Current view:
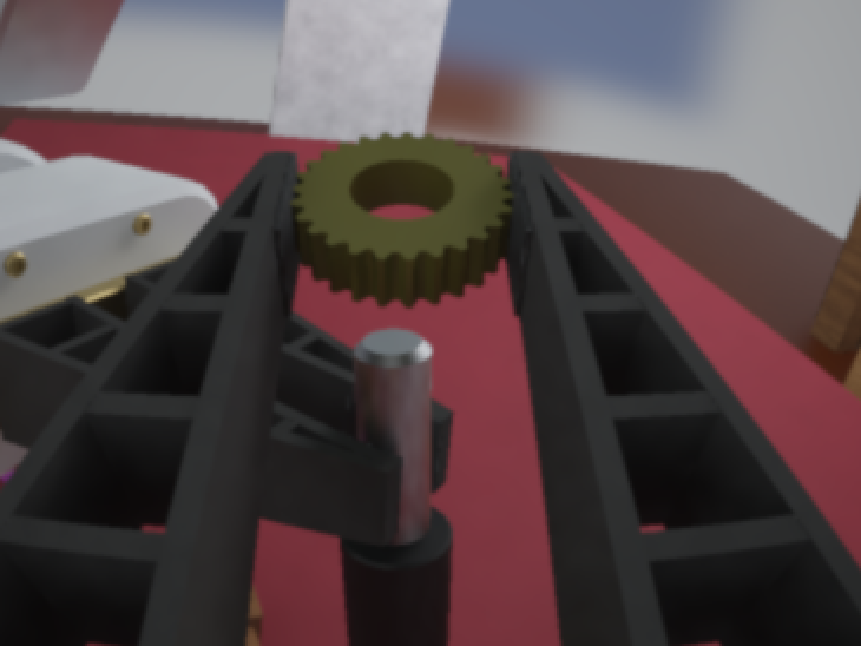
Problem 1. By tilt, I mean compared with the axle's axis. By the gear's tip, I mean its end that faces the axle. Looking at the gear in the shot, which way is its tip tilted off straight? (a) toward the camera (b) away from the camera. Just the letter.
b

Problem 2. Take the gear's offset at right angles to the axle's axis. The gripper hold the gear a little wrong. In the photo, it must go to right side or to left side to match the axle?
Left side

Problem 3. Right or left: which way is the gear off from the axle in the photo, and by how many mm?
Right, 1.6 mm
